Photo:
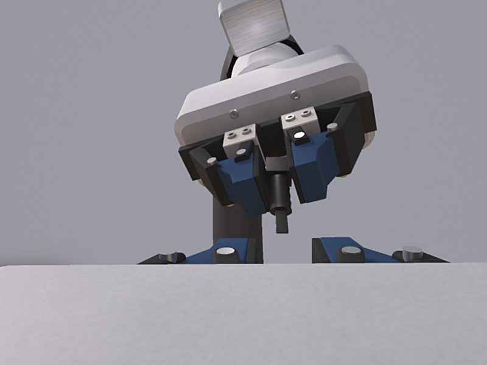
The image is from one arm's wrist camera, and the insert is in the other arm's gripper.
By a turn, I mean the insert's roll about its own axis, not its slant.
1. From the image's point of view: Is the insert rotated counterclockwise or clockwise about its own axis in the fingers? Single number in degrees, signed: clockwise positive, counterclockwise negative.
17
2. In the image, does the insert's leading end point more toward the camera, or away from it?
Toward
